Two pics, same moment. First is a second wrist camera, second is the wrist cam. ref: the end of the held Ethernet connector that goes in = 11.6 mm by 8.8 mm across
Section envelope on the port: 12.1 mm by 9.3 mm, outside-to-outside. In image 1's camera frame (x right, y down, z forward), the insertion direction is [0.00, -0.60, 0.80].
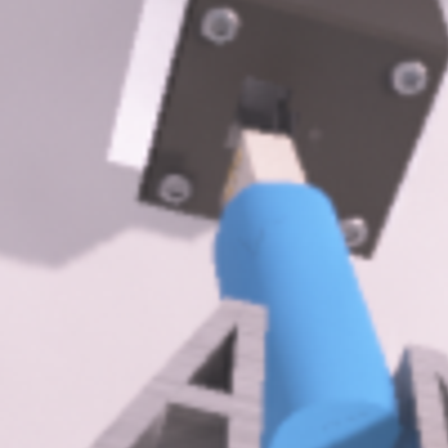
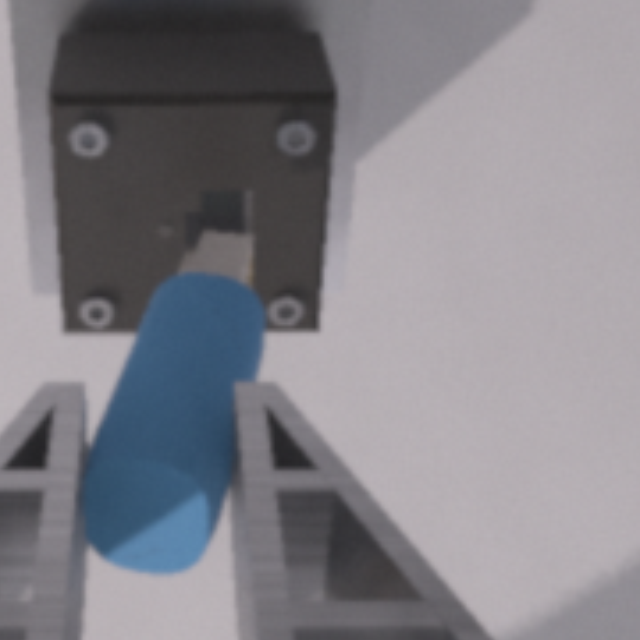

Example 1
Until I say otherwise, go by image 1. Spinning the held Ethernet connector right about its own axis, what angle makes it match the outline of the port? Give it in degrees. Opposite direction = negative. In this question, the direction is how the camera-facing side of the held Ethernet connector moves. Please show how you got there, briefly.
Across its tip, its midline runs from (224, 164) to (285, 173)
Matched to the port, that would run from (224, 164) to (285, 173)
So it's rolled about 0°
So: 0

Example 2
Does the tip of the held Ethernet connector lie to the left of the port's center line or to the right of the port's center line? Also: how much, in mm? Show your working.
Tip at (254, 168), port at (258, 118)
Gap along the axis ≈ 13.7 mm
Pushed straight in, it lands at (259, 124)
Its miss has a component of 1.2 px right
Scale that way ≈ 6.74 px/mm
Offset = 1.2 / 6.74 = 0.2 mm
So: right, 0.2 mm

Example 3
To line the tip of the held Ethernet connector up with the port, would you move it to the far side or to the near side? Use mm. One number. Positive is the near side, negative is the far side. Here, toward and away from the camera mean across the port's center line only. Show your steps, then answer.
Image 1: tip at (254, 168), port at (258, 118)
Image 2: tip at (227, 271), port at (225, 229)
Let g be the gap along the axis, d the offset away from image 1's camera, and s the offset to the right in image 1
s ≈ 0.2 mm
In image 1 it looks 6.9 mm out along the axis: 0.44 g + 0.9 d = 6.9
In image 2 it looks 5.6 mm out along the axis: 0.48 g - 0.88 d + 0.07 s = 5.6
Solving: g = 13.5 mm, d = 1.0 mm
So: 1.0

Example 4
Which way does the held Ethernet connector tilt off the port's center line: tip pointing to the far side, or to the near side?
near side

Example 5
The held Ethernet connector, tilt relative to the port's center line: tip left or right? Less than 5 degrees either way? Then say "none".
left

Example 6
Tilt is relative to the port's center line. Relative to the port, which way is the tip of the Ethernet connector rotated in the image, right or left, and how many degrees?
Left, 11 degrees
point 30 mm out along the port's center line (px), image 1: (247, 225)
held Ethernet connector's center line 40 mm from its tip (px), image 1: (308, 369)
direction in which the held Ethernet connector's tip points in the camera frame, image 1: [-0.19, -0.65, 0.74]
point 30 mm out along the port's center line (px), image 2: (235, 344)
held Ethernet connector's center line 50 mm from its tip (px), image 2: (148, 505)
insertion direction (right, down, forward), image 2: [0.00, -0.59, 0.81]
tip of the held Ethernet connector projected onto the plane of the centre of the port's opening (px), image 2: (223, 223)

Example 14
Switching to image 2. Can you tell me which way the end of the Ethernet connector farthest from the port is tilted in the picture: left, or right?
Left

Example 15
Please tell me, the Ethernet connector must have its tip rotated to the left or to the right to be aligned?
To the left.

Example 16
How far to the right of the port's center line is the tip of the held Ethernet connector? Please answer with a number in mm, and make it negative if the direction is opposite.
-0.3

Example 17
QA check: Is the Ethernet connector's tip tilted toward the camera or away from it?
The tip is tilted 2° away from the camera.

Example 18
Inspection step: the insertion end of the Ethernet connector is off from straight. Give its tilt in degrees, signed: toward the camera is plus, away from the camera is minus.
-2°
